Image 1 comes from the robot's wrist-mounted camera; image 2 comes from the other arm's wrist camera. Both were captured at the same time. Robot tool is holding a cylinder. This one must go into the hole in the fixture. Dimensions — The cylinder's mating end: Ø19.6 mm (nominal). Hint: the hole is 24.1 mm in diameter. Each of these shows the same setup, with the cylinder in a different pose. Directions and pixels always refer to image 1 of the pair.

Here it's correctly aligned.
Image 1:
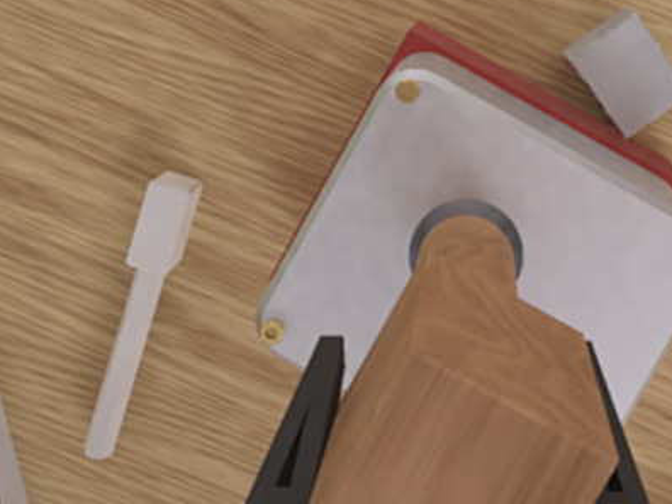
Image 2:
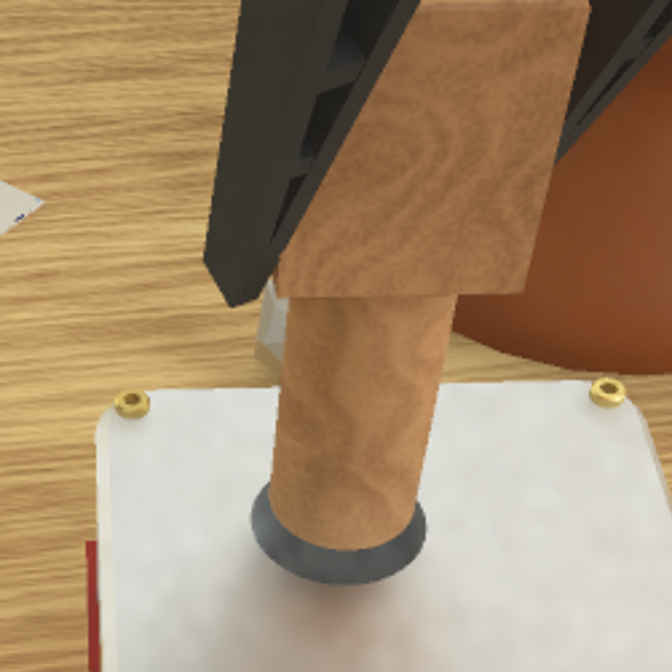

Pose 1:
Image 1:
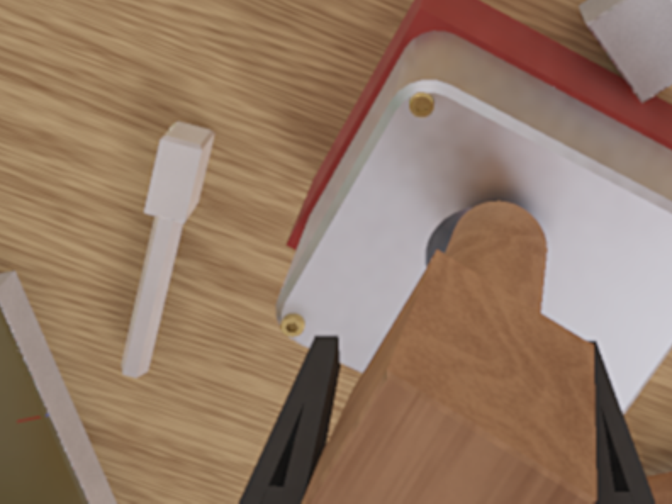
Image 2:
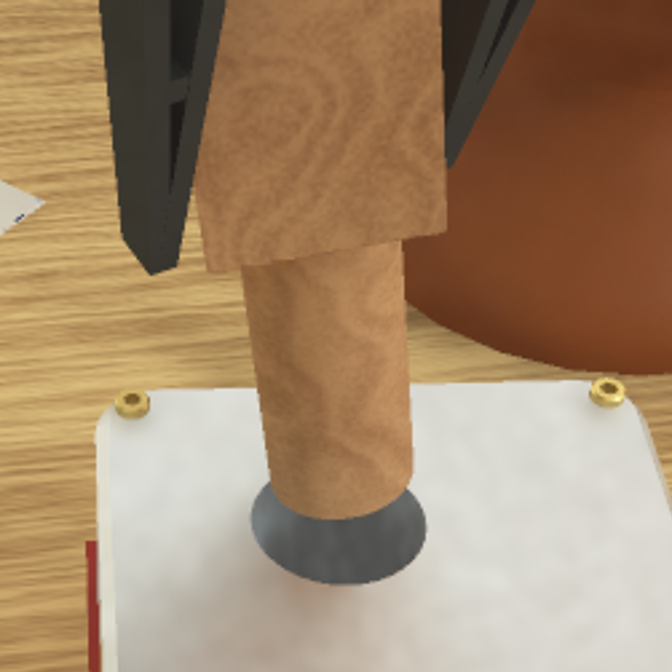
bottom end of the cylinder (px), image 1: (499,248)

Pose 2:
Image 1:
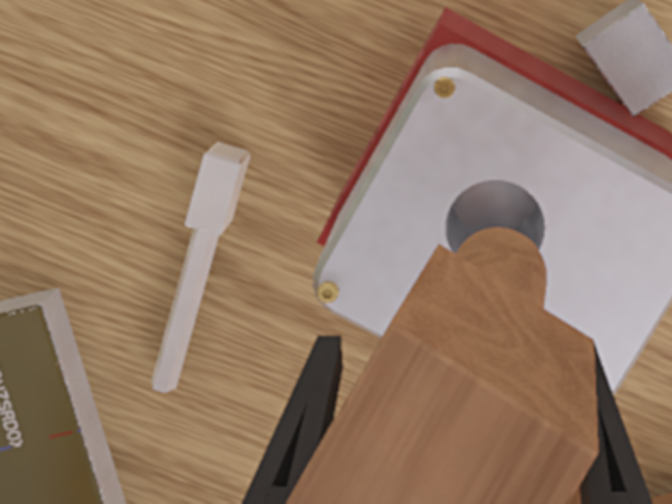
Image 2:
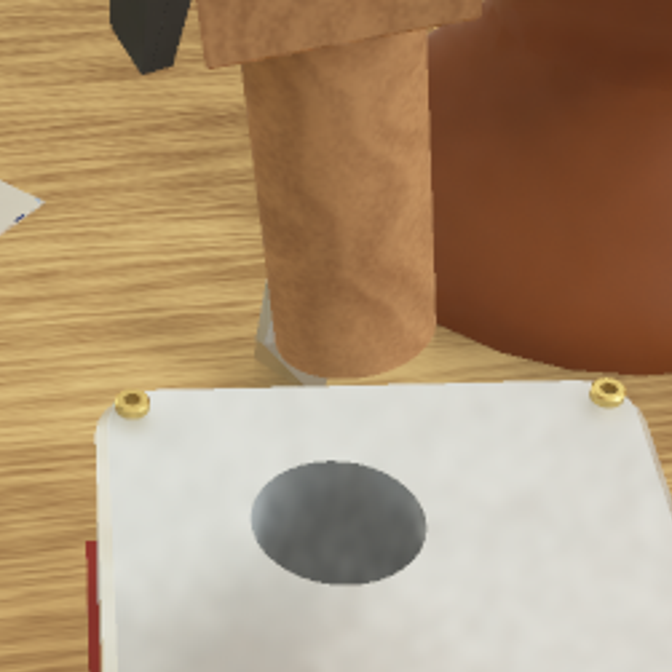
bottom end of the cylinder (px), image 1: (499,276)

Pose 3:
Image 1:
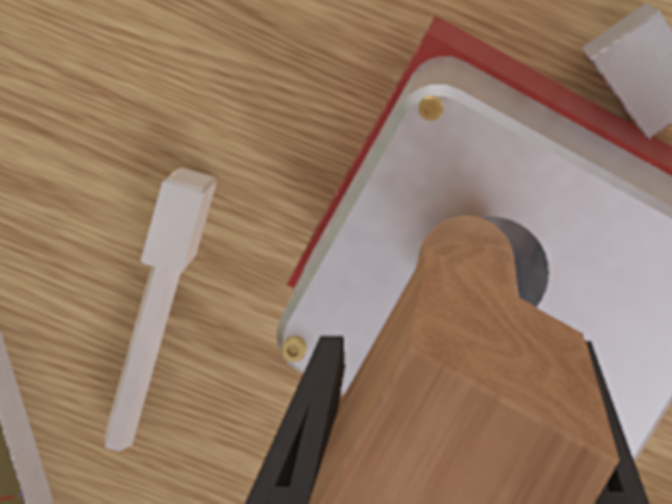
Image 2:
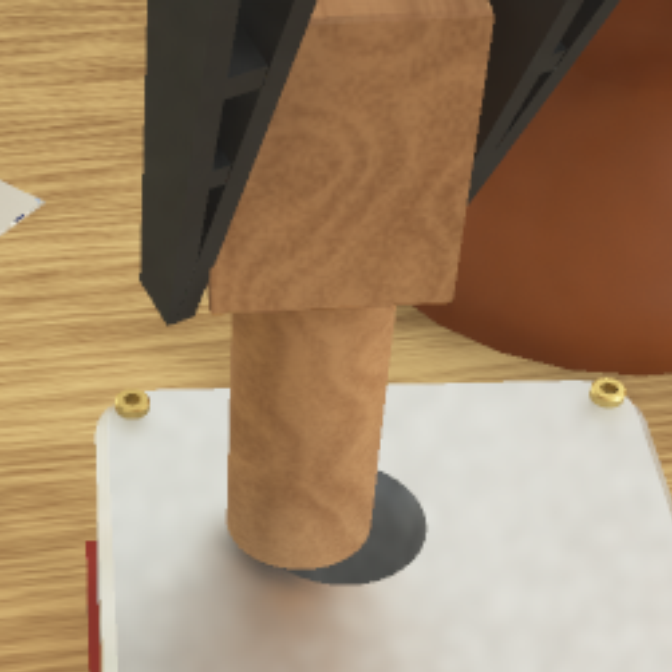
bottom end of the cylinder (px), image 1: (465,263)

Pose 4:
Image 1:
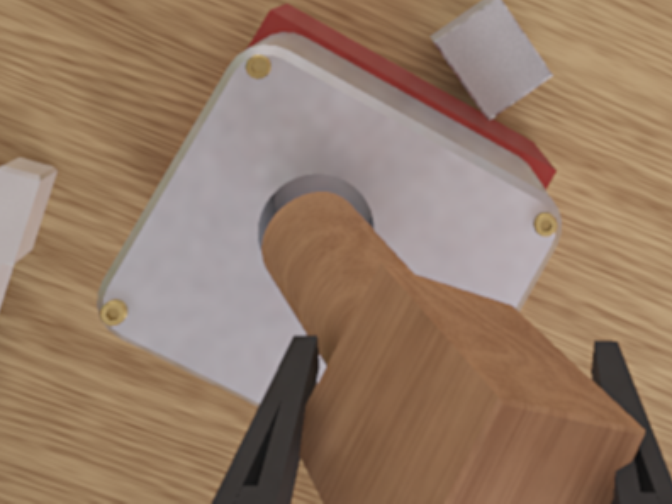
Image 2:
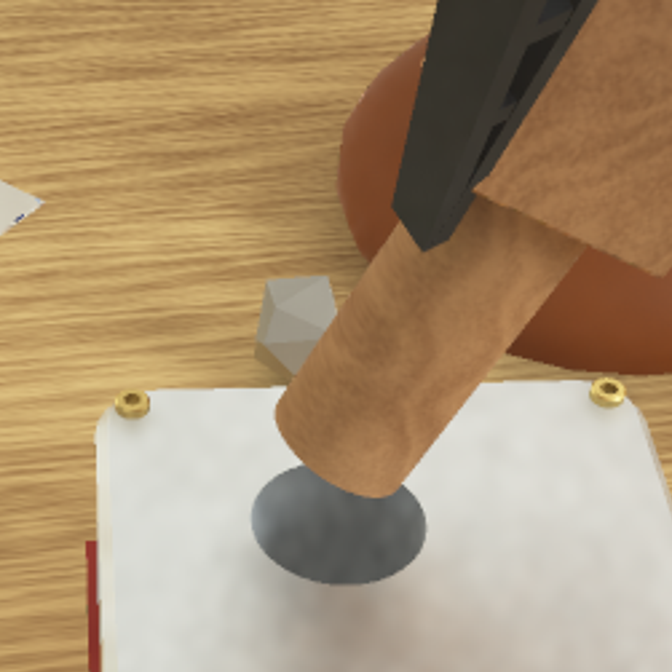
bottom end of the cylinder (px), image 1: (311,239)
